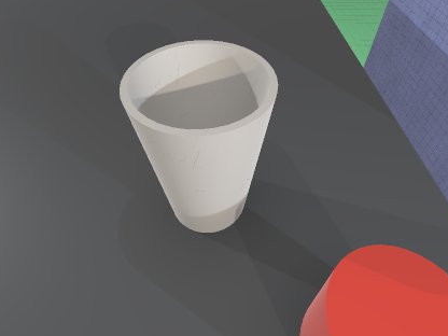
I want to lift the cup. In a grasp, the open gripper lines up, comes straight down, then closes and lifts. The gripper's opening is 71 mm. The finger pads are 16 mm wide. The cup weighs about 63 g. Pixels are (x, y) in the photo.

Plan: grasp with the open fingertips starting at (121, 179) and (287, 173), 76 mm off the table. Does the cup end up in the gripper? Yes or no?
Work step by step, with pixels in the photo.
Way in: clear.
The fingers overlap it by 25 mm from their tips.
They meet a corner or a slope.
That's too steep for friction to hold.
Answer: No
